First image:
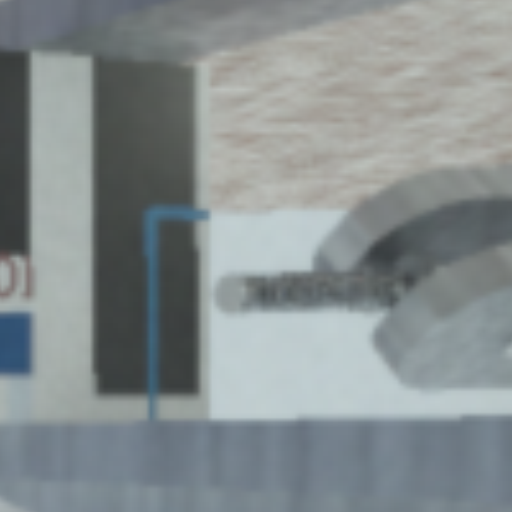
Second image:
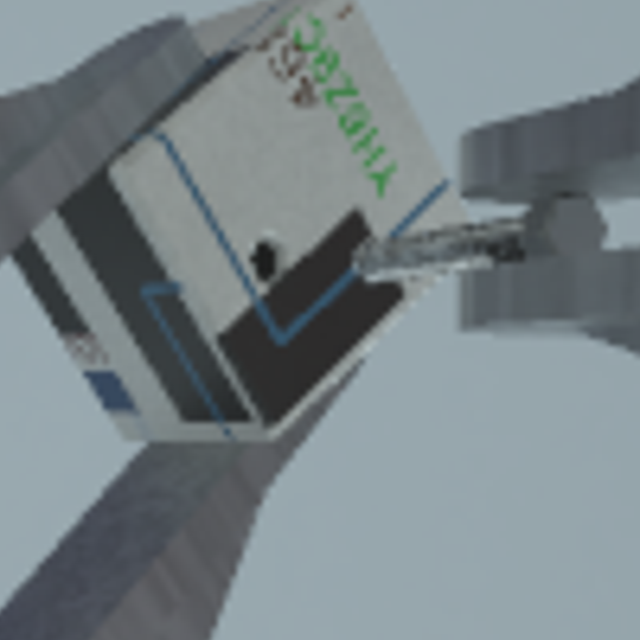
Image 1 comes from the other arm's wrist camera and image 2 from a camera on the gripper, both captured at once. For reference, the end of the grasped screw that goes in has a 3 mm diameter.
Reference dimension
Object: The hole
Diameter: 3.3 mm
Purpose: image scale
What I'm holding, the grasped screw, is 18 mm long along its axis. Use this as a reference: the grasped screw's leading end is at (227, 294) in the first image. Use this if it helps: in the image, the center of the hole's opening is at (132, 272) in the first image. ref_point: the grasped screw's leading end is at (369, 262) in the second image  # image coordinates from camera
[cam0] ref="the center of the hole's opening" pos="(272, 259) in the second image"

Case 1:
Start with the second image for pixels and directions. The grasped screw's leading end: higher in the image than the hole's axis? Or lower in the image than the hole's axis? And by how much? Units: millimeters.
Lower, 1.0 mm
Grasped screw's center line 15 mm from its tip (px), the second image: (536, 237)
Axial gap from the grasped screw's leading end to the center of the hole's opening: 8.7 mm
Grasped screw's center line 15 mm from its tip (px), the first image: (397, 288)
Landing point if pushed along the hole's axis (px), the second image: (283, 272)
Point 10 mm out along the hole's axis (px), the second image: (372, 247)
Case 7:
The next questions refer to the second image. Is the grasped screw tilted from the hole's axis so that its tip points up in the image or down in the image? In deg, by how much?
Down, 1.2°
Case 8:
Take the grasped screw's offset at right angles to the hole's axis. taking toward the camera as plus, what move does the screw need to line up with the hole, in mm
+0.9 mm
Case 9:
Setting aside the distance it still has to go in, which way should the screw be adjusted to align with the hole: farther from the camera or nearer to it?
Nearer
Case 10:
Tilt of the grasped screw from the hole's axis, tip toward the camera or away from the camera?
Away
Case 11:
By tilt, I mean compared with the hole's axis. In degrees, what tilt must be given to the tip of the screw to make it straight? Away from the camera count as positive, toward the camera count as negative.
-3.7°
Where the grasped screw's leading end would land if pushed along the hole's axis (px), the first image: (128, 291)
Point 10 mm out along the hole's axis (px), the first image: (246, 276)
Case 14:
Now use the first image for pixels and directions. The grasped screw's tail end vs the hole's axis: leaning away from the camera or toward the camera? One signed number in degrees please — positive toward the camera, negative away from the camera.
+2.2
